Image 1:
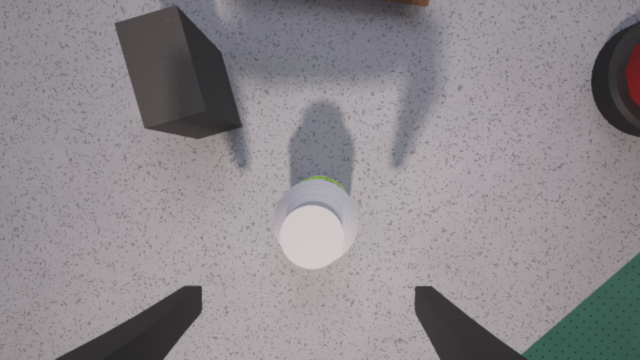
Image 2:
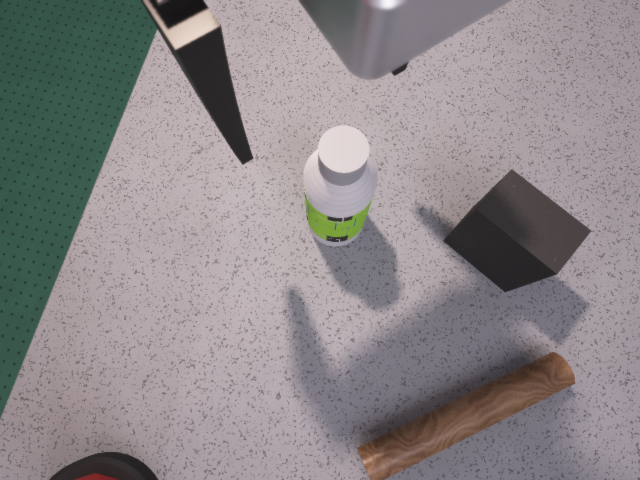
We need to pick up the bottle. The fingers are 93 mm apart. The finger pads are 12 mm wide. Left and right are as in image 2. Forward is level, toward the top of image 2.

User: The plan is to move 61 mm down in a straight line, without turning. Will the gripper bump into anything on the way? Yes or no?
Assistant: No
